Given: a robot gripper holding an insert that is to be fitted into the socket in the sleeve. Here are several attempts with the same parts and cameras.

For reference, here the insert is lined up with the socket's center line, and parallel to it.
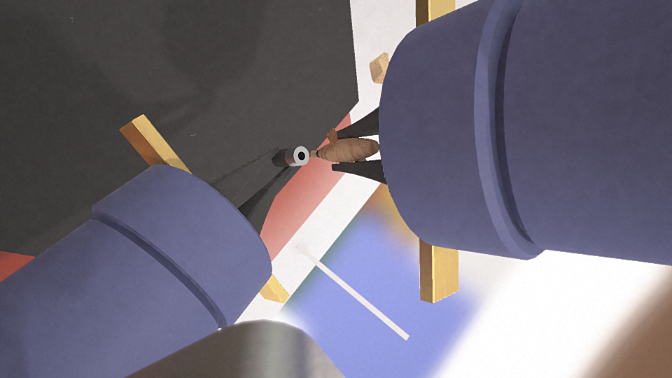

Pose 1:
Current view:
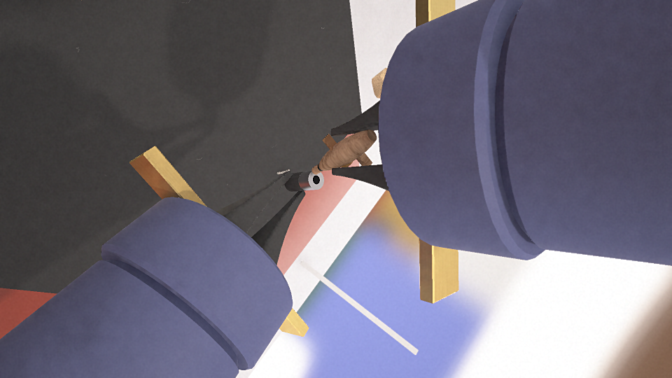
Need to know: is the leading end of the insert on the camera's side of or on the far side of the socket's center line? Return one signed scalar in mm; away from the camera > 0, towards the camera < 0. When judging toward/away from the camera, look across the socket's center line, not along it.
-1.0

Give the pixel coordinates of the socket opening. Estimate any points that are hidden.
(316, 179)

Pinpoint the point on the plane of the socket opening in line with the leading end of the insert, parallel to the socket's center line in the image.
(313, 171)

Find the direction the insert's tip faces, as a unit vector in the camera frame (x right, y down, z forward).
[-0.62, 0.32, 0.72]

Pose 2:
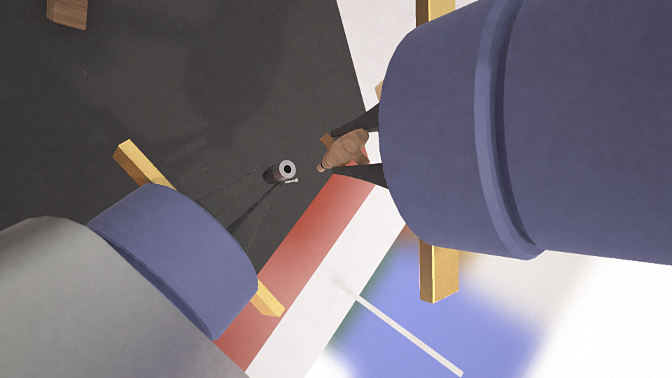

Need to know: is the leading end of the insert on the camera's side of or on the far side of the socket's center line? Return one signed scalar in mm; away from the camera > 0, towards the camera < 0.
7.0

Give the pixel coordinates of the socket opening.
(287, 169)

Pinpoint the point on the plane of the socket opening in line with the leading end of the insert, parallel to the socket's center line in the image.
(300, 174)

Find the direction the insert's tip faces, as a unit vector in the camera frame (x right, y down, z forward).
[-0.47, 0.28, 0.84]

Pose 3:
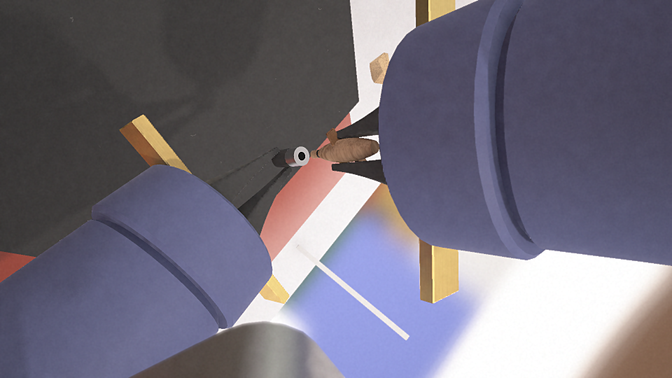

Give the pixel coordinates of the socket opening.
(301, 156)

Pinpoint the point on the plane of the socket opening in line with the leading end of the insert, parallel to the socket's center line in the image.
(301, 155)

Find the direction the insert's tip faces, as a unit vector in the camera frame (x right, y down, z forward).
[-0.67, 0.00, 0.74]

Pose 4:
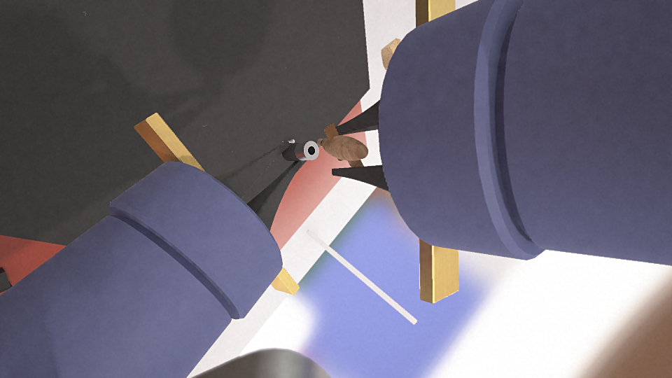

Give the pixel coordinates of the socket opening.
(311, 150)

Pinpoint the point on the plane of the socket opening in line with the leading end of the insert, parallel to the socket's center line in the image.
(311, 143)

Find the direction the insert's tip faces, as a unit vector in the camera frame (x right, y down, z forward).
[-0.45, -0.22, 0.86]

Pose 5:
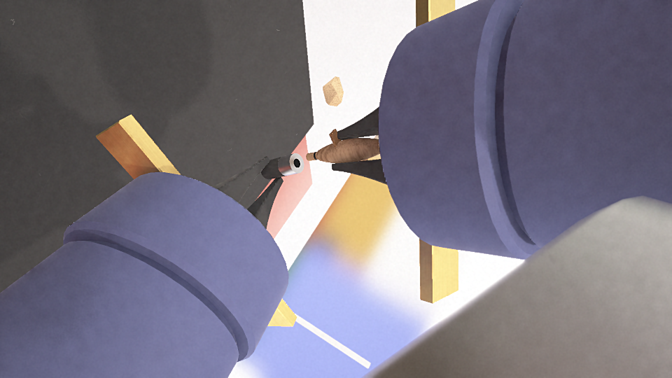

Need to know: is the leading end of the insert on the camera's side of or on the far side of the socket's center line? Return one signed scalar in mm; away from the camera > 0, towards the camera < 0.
4.3

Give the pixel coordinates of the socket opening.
(297, 163)

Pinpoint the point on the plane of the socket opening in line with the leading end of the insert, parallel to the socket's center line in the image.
(301, 158)

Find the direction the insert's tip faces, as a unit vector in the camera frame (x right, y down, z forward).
[-0.80, 0.06, 0.60]

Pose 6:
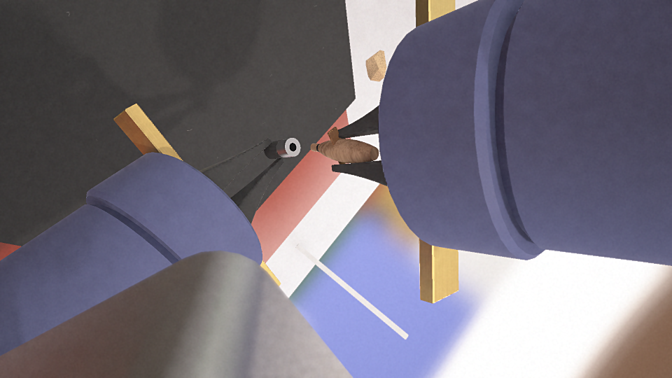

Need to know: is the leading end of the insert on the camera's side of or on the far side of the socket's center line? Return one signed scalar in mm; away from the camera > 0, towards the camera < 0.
0.7

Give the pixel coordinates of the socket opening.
(292, 147)

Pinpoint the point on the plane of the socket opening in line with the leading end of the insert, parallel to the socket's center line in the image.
(294, 150)

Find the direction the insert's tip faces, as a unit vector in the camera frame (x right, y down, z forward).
[-0.66, -0.16, 0.73]
